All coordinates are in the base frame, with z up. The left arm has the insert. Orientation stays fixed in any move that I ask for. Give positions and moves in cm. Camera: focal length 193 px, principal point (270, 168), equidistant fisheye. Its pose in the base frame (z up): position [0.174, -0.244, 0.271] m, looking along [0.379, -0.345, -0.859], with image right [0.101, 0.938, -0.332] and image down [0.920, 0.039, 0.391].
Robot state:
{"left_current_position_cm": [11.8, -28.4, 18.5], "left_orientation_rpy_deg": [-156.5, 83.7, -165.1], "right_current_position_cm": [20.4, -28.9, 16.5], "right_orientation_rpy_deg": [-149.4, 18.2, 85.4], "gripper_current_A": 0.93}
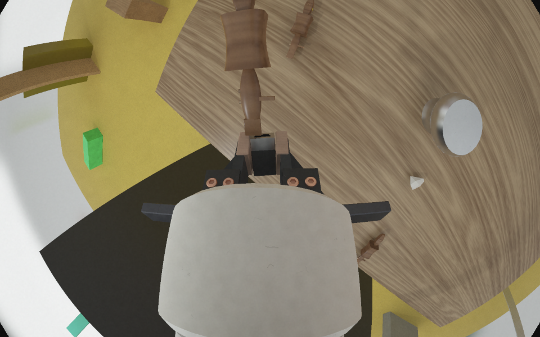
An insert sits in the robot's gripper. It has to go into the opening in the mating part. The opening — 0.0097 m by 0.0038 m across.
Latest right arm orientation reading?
[-149.4, 18.2, 85.4]
